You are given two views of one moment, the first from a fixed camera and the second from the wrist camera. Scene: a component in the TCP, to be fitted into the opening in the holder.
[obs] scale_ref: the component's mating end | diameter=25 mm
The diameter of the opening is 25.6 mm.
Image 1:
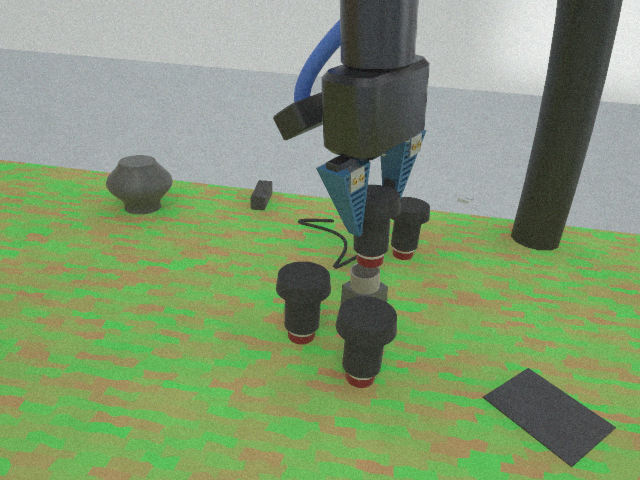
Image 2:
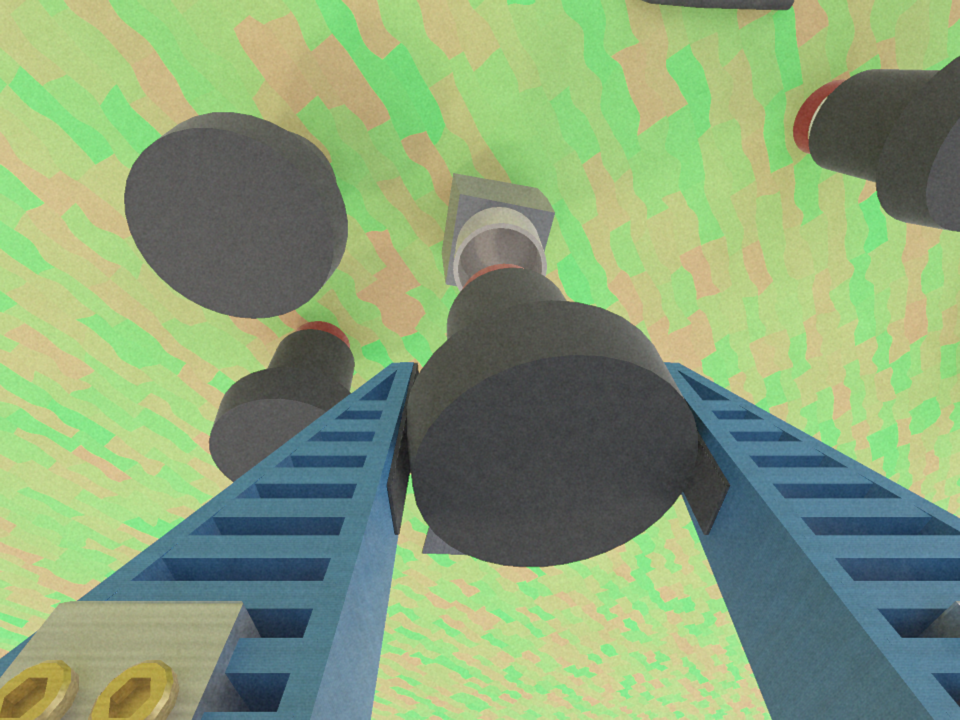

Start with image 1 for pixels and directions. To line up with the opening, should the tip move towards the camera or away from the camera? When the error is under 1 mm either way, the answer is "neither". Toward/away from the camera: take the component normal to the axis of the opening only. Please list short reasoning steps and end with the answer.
Image 1: tip at (370, 261), opening at (365, 270)
Image 2: tip at (501, 304), opening at (500, 270)
Let g be the gap along the axis, d the offset away from image 1's camera, and s the offset to the right in image 1
s ≈ 4.4 mm
In image 1 it looks 8.5 mm out along the axis: 0.81 g + 0.59 d = 8.5
In image 2 it looks -0.6 mm across the axis (right is positive): 0.88 d + 0.48 s = -0.6
Solving: g = 12.7 mm, d = -3.1 mm
So: Away
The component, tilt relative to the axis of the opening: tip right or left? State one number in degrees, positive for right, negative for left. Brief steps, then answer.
Tip at (370, 261)
50 mm back along its center line: (372, 212)
If it were straight, that would be at (370, 214)
The difference has a component of 1.7 px right
At about 1.14 px/mm, that's 1.7 / 1.14 = 1.5 mm
Its tail end leans asin(1.5 / 50) = 2° that way, so its tip points left
So: -2
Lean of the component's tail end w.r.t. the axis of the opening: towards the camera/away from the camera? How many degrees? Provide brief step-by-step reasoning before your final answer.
If it were straight, the component would be seen about 55° from end-on
It's seen about 60° from end-on
Its tail end leans 60 - 55 = 5° away from the camera, so its tip points towards the camera
So: Away, 5 degrees
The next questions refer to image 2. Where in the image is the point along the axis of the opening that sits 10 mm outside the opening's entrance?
(501, 283)
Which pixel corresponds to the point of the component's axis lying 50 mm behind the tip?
(535, 411)
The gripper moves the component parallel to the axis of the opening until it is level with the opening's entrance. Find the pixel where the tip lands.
(499, 286)
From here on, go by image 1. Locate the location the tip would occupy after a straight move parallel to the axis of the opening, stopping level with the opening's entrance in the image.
(369, 272)
